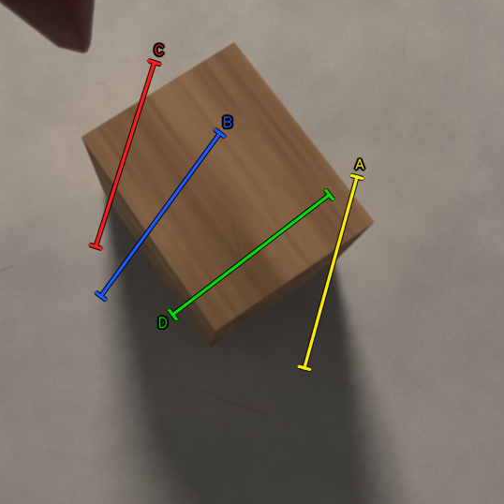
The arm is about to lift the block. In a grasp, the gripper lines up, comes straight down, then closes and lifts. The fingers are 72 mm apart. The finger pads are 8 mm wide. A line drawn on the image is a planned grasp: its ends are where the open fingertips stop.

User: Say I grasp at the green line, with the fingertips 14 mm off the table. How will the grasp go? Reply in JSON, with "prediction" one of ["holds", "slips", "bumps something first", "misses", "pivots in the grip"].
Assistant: {"prediction": "holds"}
